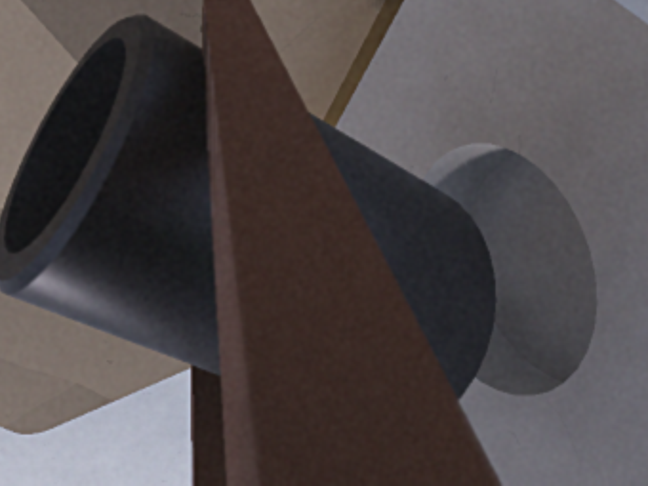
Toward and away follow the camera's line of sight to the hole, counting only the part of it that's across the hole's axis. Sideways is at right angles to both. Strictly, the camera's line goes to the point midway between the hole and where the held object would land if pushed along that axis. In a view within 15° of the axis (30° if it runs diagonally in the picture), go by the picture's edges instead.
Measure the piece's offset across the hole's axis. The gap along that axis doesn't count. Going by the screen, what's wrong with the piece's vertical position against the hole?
It's low

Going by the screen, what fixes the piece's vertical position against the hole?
Bring it higher

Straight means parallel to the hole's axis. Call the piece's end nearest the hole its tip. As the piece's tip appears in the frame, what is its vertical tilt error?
Tip tilted down

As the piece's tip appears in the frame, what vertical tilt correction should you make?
Tip tilted up

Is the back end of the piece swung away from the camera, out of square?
No

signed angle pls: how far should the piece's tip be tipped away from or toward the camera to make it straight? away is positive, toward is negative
-13°

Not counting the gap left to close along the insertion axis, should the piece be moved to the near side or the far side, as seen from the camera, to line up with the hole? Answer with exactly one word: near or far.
near
